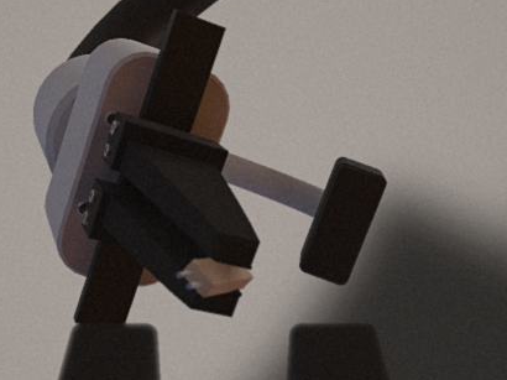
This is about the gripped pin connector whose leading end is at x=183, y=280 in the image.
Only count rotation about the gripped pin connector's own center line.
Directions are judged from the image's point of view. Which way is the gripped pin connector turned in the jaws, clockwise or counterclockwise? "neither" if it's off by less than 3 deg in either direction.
Clockwise
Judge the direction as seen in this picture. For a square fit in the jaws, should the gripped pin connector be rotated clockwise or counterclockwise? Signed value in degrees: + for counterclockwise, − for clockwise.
21
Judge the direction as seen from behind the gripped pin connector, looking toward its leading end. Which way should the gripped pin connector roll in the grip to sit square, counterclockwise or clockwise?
Clockwise
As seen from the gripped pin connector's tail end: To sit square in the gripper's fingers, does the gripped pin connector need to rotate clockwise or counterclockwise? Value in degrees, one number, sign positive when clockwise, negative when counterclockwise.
21
